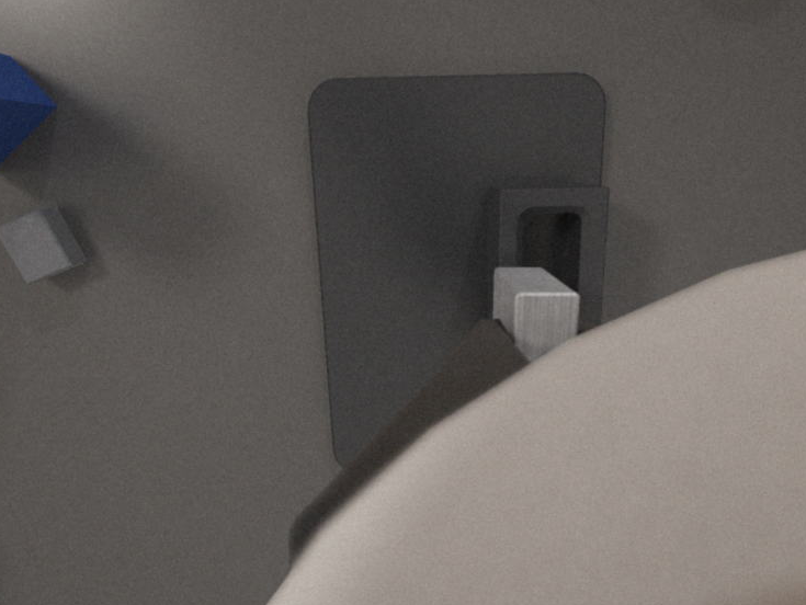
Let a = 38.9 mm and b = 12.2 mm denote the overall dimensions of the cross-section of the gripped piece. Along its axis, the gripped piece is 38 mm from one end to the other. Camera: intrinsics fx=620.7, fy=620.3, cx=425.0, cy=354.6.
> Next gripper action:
Tilt the gripped piece's back end 2 deg toward the bottom of the picture, pivoting on its leading end. Shift the gripped piece 11.3 mm to the right and 10.0 mm toward the top of the picture. Then slide it straight in.
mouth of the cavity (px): (551, 293)
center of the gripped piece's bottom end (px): (515, 343)
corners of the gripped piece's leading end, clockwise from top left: (494, 267), (543, 267), (536, 415), (489, 415)
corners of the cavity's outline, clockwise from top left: (524, 214), (584, 213), (575, 366), (520, 367)
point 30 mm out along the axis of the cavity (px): (578, 321)
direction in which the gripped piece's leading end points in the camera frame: [0.00, -0.27, 0.96]
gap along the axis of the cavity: 14.1 mm
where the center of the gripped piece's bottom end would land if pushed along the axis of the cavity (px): (508, 329)
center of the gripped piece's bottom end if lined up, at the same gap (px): (562, 305)
